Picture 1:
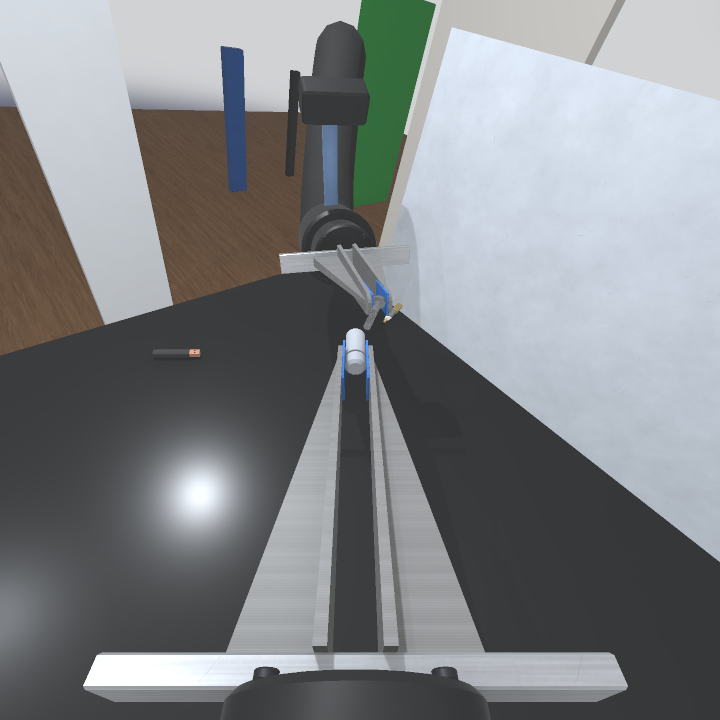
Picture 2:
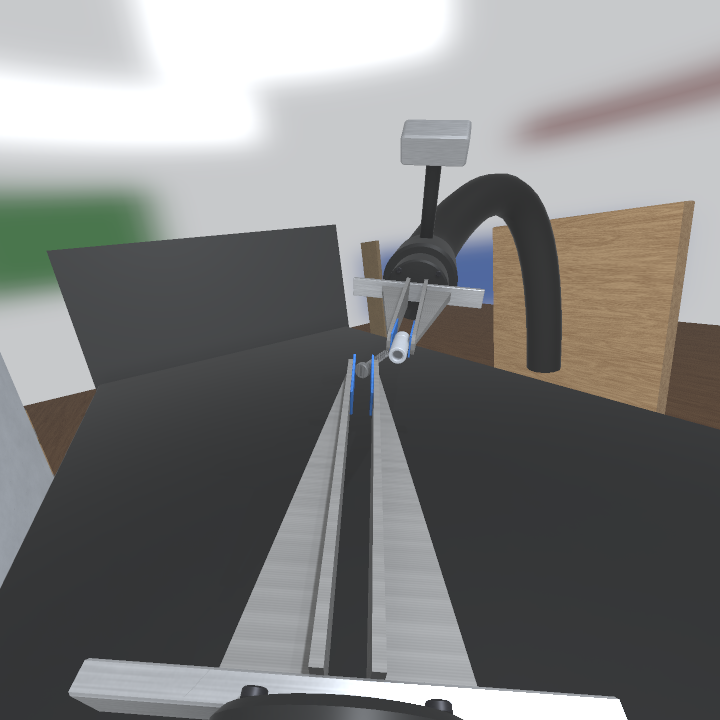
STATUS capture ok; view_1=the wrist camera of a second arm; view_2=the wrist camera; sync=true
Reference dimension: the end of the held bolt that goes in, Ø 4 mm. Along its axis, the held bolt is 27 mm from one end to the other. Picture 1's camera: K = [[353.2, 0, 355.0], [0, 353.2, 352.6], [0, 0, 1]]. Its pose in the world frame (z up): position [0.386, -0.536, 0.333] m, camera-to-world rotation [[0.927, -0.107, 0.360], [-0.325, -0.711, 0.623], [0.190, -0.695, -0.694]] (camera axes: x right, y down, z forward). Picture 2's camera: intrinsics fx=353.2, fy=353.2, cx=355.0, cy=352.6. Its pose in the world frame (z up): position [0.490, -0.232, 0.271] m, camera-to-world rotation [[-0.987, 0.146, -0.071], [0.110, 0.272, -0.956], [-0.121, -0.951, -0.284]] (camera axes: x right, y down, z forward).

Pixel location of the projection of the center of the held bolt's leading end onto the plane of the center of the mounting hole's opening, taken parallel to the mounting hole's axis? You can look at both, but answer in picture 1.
(367, 331)
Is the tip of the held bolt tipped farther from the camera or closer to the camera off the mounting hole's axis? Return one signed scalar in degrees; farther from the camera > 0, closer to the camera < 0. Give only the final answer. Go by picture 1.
2
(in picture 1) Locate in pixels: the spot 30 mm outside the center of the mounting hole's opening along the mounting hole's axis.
(355, 306)
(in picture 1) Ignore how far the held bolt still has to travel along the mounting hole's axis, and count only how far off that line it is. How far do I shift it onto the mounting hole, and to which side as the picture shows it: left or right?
6 mm to the left
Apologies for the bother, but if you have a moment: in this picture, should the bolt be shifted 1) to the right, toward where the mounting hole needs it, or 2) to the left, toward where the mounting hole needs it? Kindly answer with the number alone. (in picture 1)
2
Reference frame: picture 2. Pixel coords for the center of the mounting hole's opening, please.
(397, 355)
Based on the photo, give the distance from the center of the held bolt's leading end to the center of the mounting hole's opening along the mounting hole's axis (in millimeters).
4 mm
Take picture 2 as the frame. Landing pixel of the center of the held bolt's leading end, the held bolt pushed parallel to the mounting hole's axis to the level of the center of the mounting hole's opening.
(386, 350)
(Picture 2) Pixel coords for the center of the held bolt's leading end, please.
(385, 353)
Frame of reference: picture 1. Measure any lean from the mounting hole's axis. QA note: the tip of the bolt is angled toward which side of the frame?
Left
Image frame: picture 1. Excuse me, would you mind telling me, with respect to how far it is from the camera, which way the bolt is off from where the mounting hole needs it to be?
Too near the camera
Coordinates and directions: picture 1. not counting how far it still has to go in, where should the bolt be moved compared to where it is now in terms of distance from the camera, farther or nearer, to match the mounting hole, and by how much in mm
farther, 2 mm
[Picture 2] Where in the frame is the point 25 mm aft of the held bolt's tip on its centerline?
(362, 369)
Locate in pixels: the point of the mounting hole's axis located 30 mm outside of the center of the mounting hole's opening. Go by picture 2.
(389, 382)
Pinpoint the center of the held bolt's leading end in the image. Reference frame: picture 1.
(366, 327)
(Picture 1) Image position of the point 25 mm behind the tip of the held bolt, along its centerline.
(378, 302)
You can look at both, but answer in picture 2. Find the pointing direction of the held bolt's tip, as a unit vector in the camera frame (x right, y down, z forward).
[0.51, -0.31, 0.80]
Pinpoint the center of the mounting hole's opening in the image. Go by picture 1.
(355, 335)
